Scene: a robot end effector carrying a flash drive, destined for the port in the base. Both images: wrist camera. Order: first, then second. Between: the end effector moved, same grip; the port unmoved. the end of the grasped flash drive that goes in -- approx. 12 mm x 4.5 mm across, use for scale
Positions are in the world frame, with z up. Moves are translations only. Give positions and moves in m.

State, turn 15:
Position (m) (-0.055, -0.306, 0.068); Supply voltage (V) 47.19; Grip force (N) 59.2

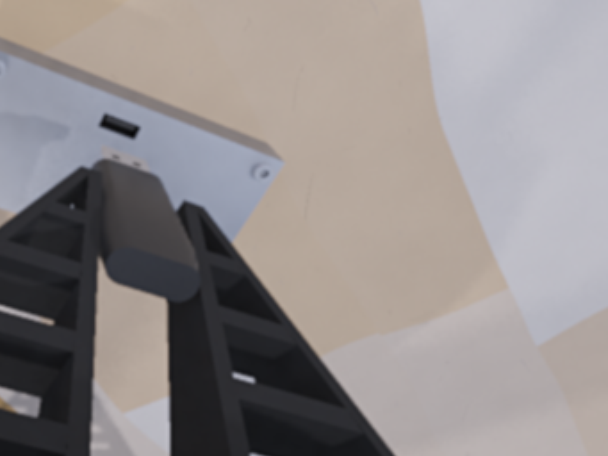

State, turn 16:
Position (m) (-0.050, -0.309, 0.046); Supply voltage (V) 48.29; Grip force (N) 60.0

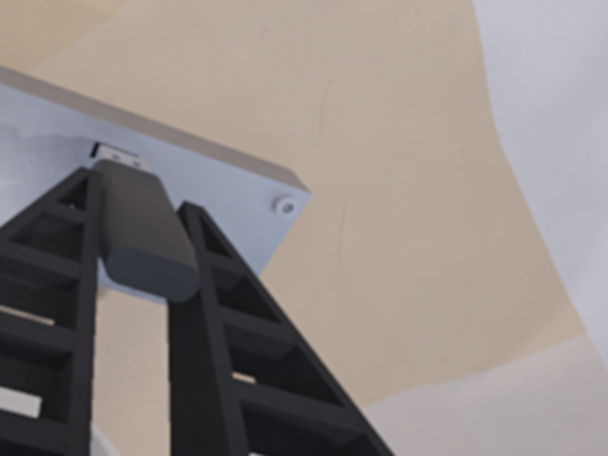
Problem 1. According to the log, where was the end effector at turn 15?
(-0.055, -0.306, 0.068)
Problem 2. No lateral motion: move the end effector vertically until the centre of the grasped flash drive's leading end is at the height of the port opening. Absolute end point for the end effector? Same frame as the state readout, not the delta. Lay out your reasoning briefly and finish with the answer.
Now at (-0.050, -0.309, 0.046)
Move by (0.000, 0.000, -0.008)
x: -0.050 + 0.000 = -0.050
y: -0.309 + 0.000 = -0.309
z: 0.046 - 0.008 = 0.038
Answer: (-0.050, -0.309, 0.038)
